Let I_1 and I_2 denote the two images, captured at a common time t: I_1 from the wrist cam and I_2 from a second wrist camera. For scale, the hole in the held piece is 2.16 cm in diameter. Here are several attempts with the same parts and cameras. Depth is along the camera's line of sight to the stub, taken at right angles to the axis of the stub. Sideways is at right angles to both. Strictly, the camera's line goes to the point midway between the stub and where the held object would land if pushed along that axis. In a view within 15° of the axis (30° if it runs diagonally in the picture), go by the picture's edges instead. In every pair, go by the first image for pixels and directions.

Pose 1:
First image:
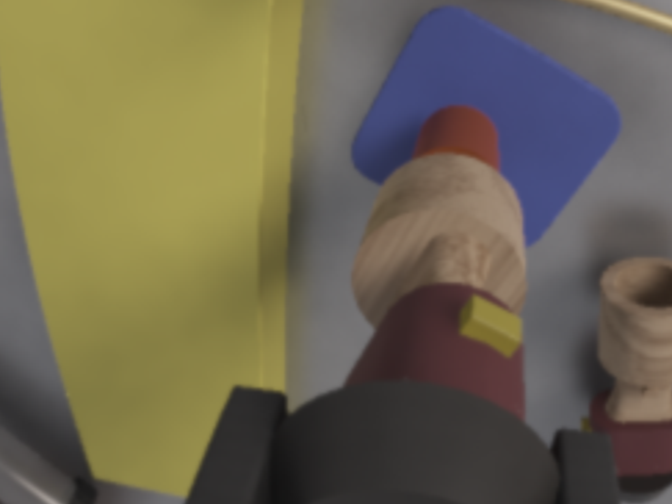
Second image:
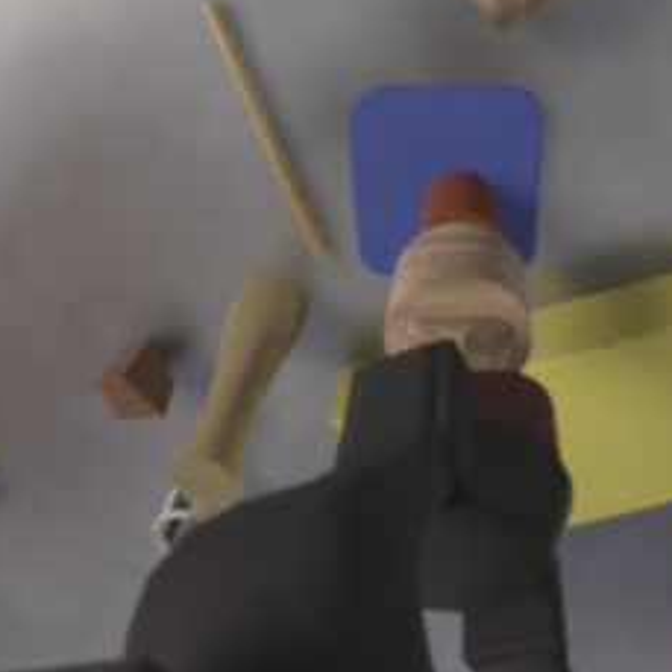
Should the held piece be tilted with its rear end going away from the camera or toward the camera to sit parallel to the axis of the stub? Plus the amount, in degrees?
0.0°
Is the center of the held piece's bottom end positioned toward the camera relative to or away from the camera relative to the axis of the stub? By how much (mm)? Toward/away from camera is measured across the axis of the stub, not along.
0 mm

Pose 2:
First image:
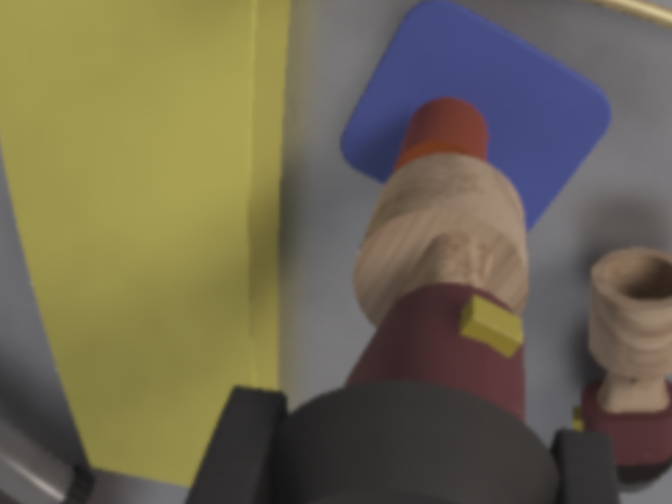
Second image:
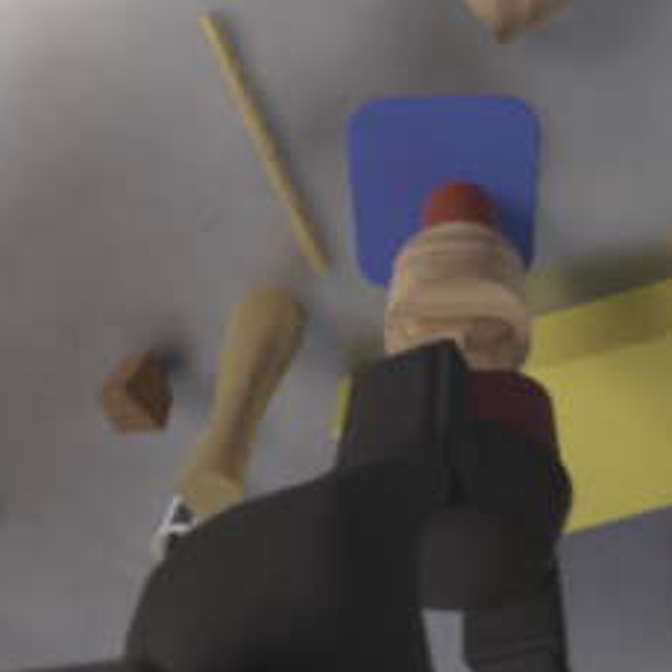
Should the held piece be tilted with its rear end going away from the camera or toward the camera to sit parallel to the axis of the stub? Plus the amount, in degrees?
Away, 1.6°
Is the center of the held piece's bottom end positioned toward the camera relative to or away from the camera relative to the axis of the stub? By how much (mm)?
0 mm

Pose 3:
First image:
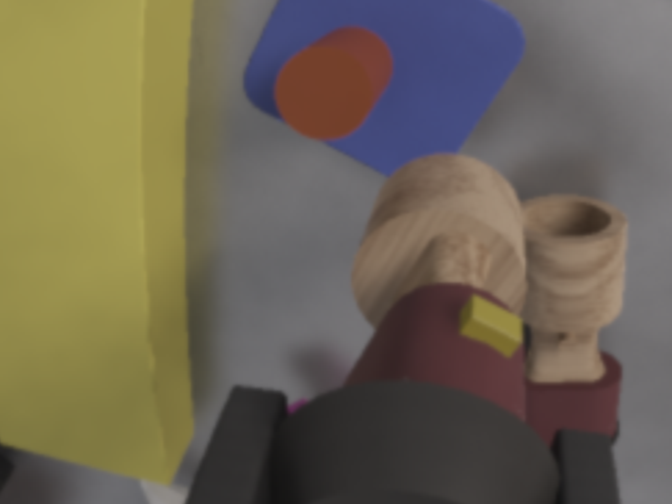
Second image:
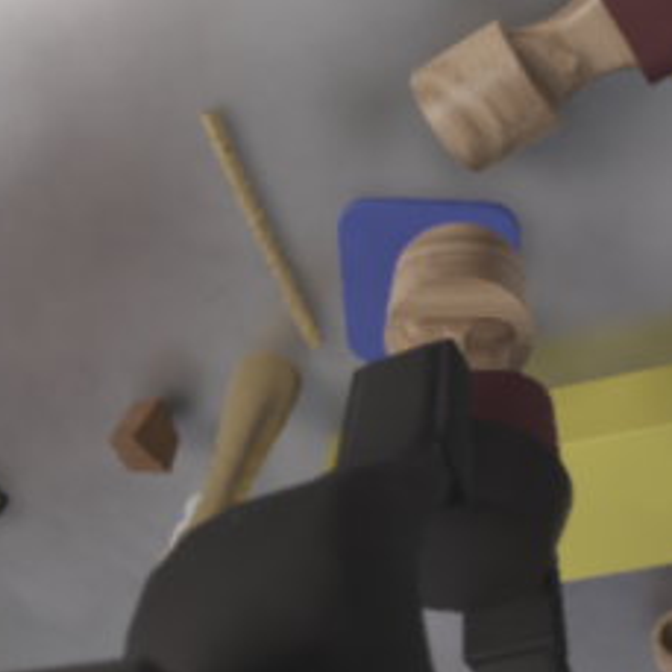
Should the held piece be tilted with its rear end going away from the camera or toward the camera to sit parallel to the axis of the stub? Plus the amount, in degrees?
Toward, 2.9°
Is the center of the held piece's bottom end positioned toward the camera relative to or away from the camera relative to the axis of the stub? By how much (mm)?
Away, 10 mm

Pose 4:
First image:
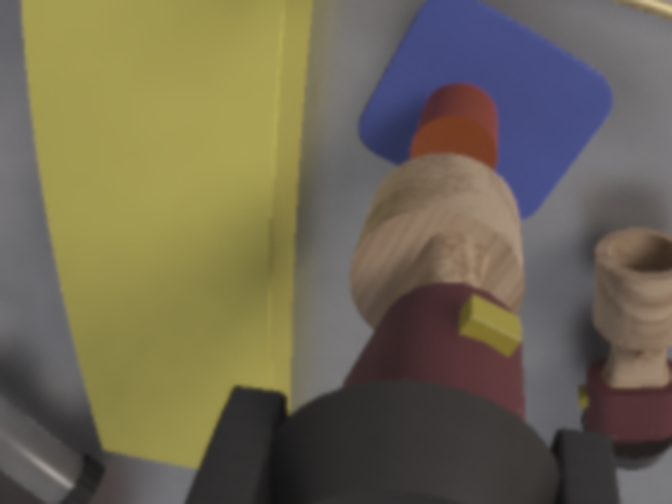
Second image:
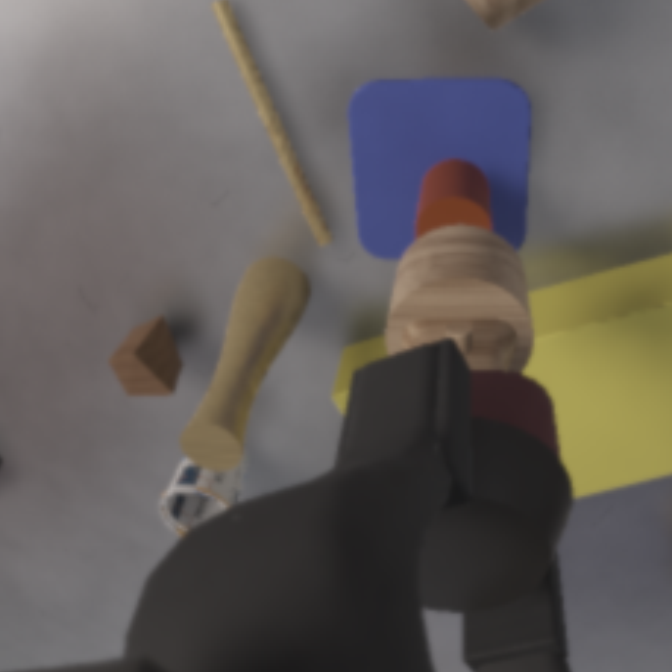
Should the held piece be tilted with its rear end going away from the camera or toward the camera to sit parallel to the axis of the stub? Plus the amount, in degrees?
Toward, 0.2°
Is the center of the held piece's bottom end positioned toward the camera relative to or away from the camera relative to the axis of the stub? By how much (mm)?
Away, 2 mm

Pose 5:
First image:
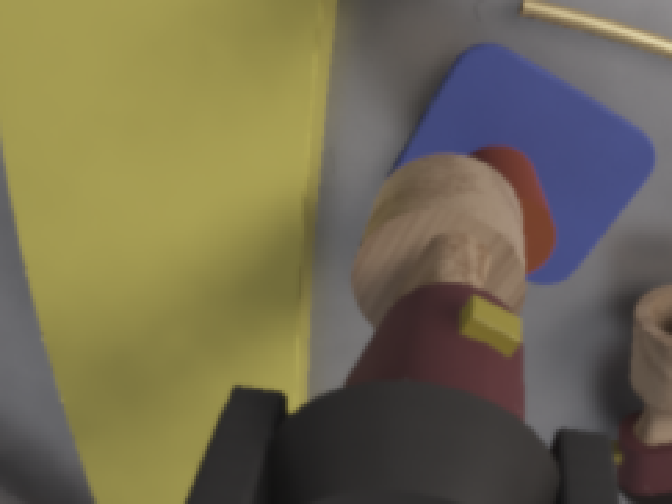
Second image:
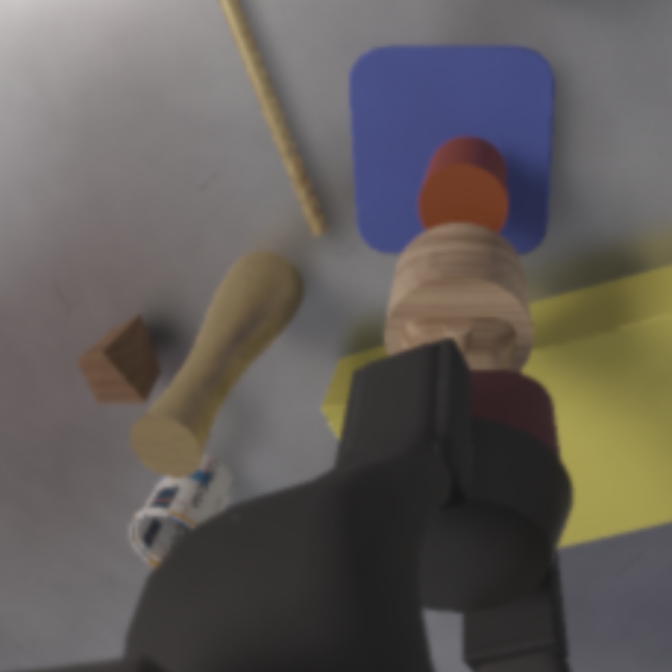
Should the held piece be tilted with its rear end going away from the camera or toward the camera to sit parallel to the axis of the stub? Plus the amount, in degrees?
Away, 1.4°
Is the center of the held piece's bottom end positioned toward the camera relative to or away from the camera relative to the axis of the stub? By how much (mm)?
Toward, 10 mm

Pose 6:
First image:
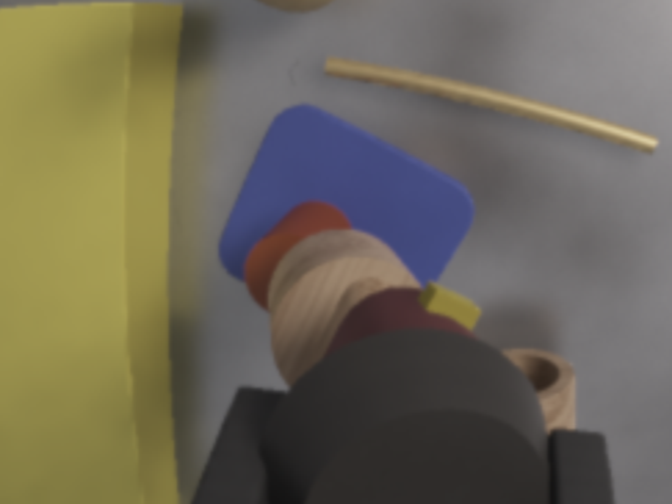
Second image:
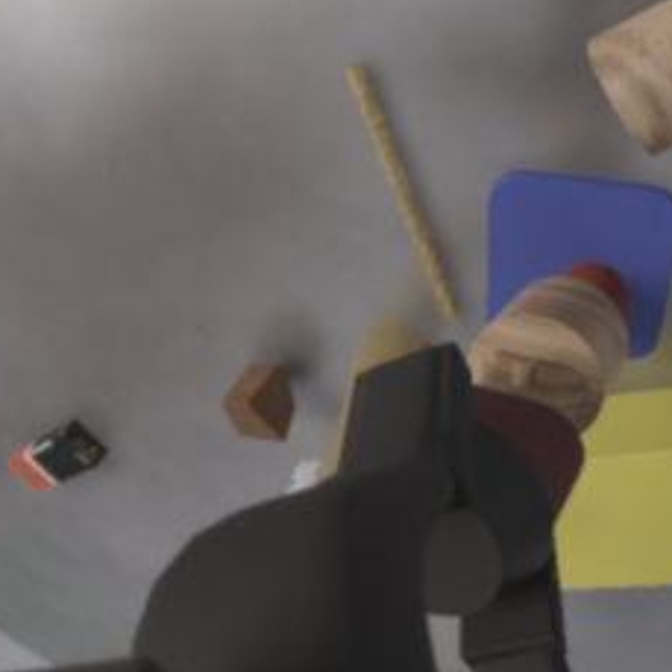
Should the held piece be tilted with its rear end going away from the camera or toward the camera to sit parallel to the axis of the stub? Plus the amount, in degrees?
Away, 13.2°
